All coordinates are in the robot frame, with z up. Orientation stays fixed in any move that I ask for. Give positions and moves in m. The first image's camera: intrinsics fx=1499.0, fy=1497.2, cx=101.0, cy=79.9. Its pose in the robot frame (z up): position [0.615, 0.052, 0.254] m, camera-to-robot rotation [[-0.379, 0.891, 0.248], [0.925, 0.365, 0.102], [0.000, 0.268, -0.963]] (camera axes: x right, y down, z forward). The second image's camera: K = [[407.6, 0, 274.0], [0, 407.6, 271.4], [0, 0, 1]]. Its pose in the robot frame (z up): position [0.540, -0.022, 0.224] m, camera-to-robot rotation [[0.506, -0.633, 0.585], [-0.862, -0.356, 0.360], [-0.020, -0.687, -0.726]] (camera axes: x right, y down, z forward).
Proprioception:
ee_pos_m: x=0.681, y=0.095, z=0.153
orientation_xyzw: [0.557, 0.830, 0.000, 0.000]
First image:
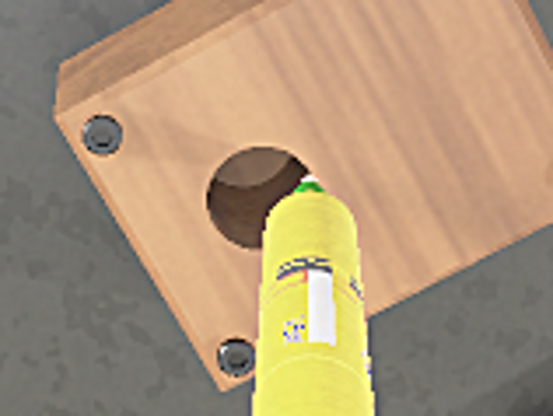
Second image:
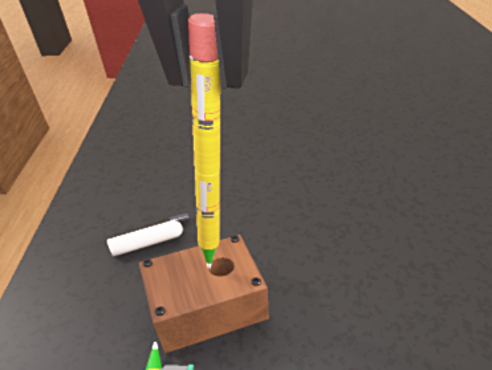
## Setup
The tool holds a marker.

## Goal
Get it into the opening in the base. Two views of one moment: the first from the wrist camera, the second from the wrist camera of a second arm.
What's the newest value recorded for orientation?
[0.557, 0.830, 0.000, 0.000]

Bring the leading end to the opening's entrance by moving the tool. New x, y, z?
x=0.687, y=0.090, z=0.151
